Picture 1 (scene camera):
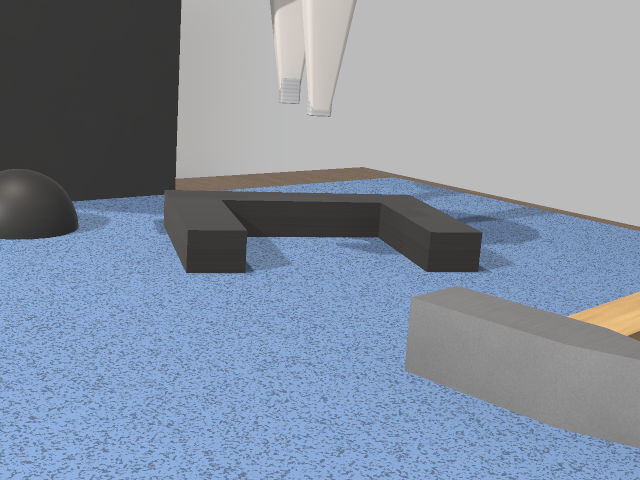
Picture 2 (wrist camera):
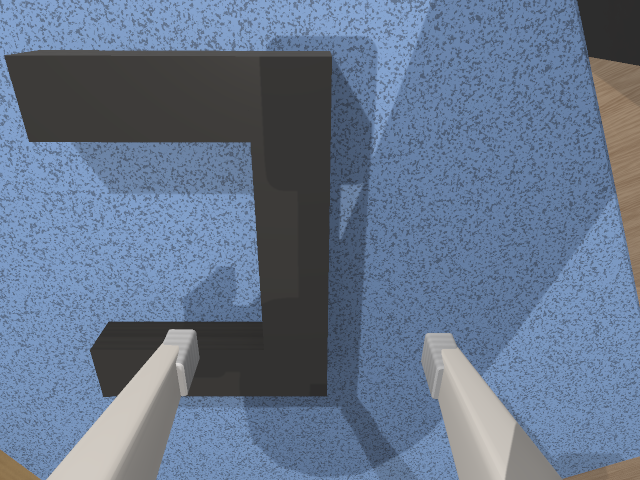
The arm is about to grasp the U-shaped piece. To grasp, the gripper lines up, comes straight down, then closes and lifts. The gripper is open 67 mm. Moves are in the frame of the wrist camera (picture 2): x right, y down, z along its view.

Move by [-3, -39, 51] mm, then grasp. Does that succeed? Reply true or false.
true

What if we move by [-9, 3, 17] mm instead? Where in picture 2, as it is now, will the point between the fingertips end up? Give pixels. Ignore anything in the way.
[284, 343]

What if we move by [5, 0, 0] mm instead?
[329, 346]
